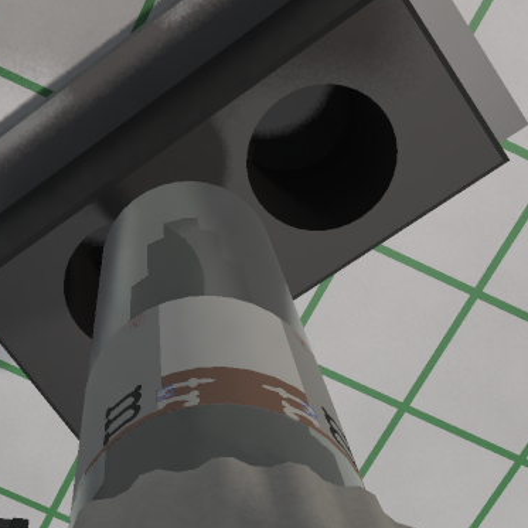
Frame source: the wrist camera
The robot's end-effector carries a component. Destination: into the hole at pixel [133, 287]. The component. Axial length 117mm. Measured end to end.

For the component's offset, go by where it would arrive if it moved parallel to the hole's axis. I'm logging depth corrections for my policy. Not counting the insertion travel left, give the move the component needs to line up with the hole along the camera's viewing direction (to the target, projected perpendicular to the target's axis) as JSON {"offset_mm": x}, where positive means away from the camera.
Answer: {"offset_mm": 16.7}

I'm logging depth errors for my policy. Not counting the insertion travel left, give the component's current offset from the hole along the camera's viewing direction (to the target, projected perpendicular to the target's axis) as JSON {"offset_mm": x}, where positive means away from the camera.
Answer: {"offset_mm": -16.7}

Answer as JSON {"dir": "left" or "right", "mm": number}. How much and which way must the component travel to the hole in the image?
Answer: {"dir": "left", "mm": 9.5}

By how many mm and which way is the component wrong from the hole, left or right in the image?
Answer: 9.5 mm right
